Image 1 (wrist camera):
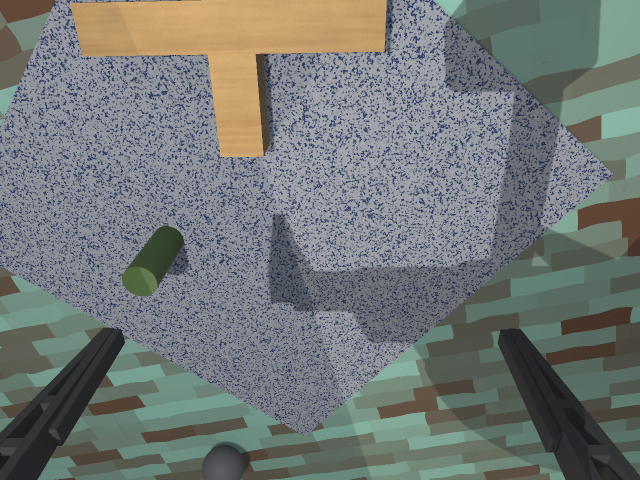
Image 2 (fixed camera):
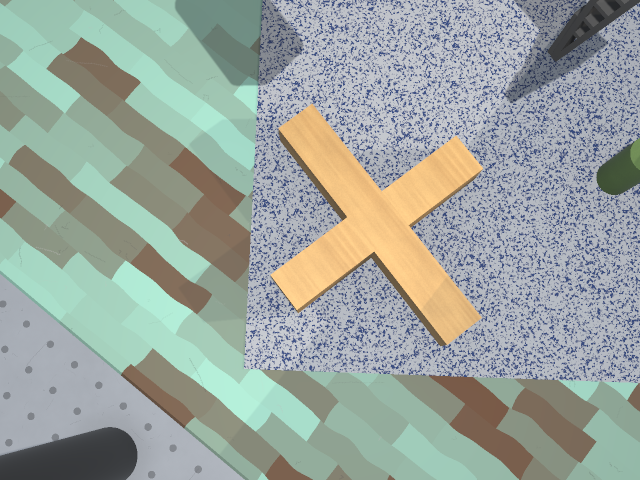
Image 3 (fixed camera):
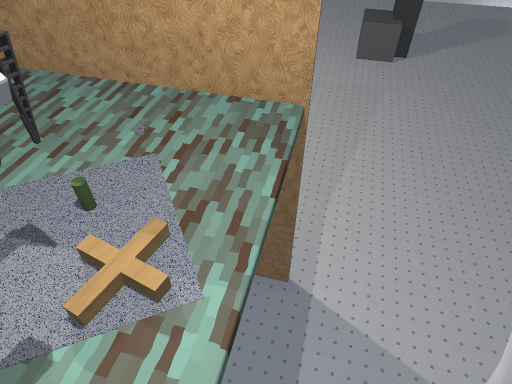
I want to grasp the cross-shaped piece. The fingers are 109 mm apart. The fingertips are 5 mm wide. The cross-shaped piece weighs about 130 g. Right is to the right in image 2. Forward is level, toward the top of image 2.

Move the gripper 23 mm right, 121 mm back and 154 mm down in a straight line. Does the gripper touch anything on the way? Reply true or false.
false
